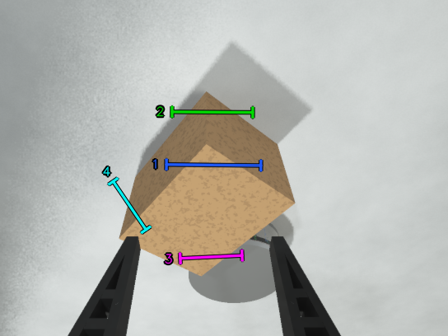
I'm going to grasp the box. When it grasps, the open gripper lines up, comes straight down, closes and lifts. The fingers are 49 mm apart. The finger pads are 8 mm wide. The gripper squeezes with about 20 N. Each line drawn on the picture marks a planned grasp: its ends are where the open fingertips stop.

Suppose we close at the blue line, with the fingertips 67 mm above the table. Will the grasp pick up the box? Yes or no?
No
